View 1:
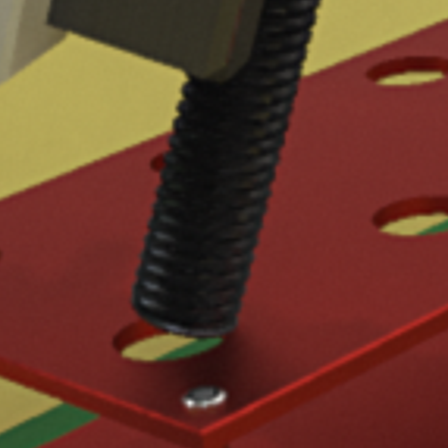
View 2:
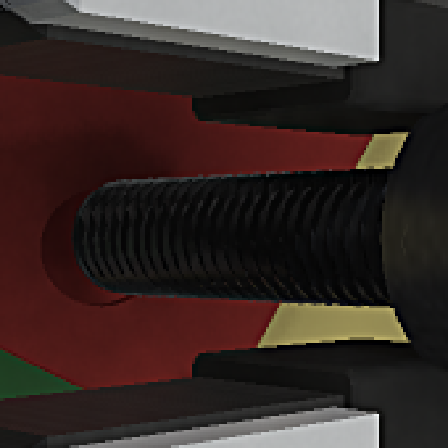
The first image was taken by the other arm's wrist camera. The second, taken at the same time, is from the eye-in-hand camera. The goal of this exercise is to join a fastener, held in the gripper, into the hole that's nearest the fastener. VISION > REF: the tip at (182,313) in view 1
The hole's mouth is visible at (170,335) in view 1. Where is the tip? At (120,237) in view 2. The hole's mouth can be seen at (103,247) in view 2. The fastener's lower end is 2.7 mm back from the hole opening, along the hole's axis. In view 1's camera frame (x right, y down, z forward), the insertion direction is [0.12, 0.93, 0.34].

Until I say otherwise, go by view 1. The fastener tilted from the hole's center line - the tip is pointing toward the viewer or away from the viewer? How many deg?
6° away
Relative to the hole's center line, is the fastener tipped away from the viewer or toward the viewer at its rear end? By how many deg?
6° toward
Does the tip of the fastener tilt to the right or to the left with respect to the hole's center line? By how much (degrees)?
20° left
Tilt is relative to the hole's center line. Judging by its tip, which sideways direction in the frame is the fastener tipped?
Left
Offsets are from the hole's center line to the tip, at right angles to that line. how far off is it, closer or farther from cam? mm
farther, 0.8 mm
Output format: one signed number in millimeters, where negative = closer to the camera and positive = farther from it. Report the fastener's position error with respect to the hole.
0.8
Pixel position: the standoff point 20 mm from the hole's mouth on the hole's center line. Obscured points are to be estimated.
(151,202)
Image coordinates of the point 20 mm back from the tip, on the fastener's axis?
(214,186)
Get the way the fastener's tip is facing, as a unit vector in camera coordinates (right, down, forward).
[-0.23, 0.89, 0.40]
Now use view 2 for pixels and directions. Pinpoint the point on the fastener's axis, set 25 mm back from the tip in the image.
(234,237)
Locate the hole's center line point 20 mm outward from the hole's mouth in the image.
(137,255)
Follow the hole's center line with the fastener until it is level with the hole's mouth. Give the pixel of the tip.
(115,236)
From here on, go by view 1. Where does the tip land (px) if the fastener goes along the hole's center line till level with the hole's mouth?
(185,330)
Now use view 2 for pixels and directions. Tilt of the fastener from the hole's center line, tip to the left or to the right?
left
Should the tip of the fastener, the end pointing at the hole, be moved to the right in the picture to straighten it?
Yes
